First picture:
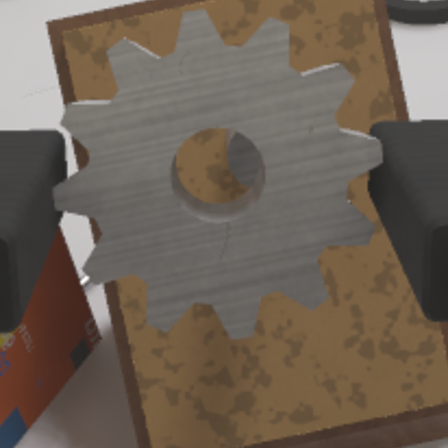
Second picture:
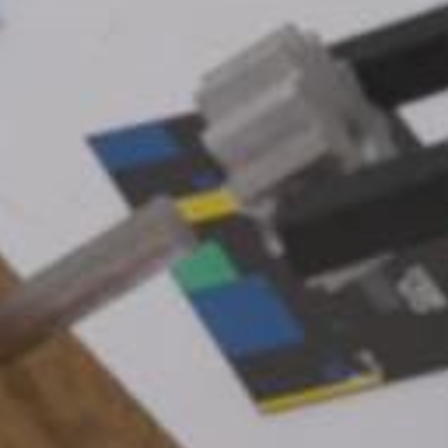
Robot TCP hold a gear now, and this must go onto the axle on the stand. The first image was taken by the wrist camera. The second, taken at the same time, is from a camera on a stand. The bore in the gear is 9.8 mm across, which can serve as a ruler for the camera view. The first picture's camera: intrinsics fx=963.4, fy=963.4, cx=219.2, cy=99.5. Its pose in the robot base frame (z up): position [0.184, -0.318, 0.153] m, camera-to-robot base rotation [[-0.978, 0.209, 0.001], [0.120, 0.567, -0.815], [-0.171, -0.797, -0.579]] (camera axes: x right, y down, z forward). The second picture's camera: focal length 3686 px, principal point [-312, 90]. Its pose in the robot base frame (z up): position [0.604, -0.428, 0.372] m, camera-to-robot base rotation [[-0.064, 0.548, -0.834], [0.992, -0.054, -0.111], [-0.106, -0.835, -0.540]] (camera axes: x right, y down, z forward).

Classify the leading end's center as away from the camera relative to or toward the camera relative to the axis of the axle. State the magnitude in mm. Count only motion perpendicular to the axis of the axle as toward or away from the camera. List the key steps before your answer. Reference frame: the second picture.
Leading end at [266, 183], axle at [178, 224]
Gap along the axis ≈ 15.6 mm
Pushed straight on, it lands at [173, 239]
Its miss has a component of 12.9 px toward the camera
Scale that way ≈ 2.24 px/mm
Offset = 12.9 / 2.24 = 5.8 mm
Answer: Toward, 5.8 mm

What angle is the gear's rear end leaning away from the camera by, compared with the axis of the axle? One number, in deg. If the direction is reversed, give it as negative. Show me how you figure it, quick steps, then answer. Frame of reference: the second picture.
If it were straight, the gear would be seen about 74° from end-on
It's seen about 74° from end-on
Its rear end leans 74 - 74 = 0°
Answer: 0

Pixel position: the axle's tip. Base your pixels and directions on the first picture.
[261, 155]

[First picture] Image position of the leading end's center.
[217, 162]

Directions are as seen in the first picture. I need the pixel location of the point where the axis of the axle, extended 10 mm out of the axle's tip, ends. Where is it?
[265, 162]

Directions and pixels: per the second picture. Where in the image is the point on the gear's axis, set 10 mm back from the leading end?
[327, 146]

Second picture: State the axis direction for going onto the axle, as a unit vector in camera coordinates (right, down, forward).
[-0.76, 0.51, 0.39]

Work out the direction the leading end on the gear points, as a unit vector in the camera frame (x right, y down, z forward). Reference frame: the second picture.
[-0.76, 0.51, 0.39]

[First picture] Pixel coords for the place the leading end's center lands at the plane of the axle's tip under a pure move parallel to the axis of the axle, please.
[217, 151]

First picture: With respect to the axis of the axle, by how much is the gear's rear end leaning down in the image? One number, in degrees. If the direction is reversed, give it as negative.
0
